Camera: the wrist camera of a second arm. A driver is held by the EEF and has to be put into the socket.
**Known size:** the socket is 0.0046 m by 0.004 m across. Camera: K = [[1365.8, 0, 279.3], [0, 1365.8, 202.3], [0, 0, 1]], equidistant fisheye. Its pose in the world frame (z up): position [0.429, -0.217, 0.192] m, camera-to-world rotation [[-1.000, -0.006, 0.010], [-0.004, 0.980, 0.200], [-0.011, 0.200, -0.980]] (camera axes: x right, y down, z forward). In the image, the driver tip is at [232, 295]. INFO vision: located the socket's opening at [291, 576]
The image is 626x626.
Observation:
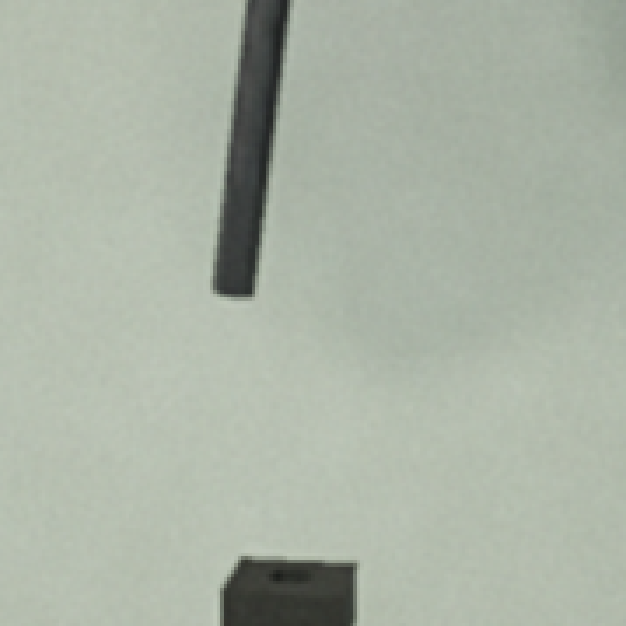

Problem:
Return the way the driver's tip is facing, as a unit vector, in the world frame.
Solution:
[0.12, 0.99, 0.10]
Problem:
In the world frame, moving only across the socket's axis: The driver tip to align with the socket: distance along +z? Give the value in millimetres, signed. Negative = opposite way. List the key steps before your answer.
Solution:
Move right ≈ 5.4 mm, along [-1.00, 0.00, -0.02]
Move farther from the camera ≈ -1.1 mm, along [0.02, 0.16, -0.99]
z: 5.4 × -0.02 + -1.1 × -0.99 = 1.0 mm
So: 1.0
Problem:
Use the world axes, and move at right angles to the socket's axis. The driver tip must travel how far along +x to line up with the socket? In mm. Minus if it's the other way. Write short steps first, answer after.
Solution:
Move right ≈ 5.4 mm, along [-1.00, 0.00, -0.02]
Move farther from the camera ≈ -1.1 mm, along [0.02, 0.16, -0.99]
x: 5.4 × -1.0 + -1.1 × 0.02 = -5.4 mm
So: -5.4
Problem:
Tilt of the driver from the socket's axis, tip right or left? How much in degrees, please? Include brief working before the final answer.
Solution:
Tip at [232, 295]
20 mm back along its center line: [259, 75]
If it were straight, that would be at [233, 74]
The difference has a component of 26.1 px right
At about 11.16 px/mm, that's 26.1 / 11.16 = 2.3 mm
Its tail end leans asin(2.3 / 20) = 7° that way, so its tip points left
So: Left, 7 deg
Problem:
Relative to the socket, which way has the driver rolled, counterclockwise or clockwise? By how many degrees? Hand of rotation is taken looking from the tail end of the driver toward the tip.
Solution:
Hard to tell from this view: somewhere between 14 deg clockwise and 23 deg counterclockwise. A closer look or another angle would help.
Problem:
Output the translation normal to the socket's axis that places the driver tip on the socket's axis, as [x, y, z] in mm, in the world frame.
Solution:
[-5.5, -0.2, 1.0]
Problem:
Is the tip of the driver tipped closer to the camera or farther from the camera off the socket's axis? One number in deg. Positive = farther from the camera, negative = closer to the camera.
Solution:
3
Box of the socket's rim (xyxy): [267, 569, 314, 583]
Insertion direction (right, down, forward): [-0.01, 1.00, 0.04]
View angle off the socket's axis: 72 deg
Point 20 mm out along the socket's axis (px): [292, 364]
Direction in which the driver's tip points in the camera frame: [-0.12, 0.99, 0.10]
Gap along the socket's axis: 26.1 mm
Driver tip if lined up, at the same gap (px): [293, 297]
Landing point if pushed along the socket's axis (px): [232, 572]
